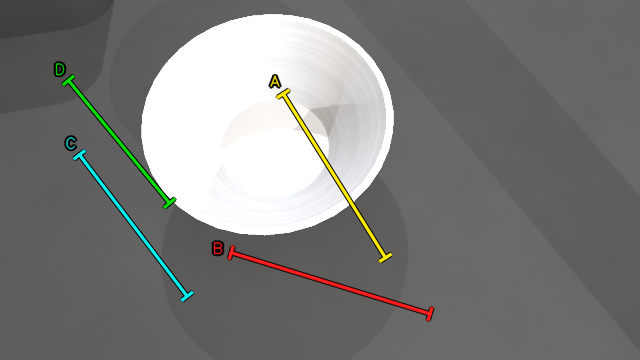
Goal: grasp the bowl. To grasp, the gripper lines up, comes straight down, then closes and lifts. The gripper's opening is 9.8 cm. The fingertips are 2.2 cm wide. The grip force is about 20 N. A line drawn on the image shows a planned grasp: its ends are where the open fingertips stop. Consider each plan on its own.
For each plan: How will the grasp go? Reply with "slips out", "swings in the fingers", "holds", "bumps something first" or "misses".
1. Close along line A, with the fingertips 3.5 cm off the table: swings in the fingers
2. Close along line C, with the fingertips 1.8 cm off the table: misses
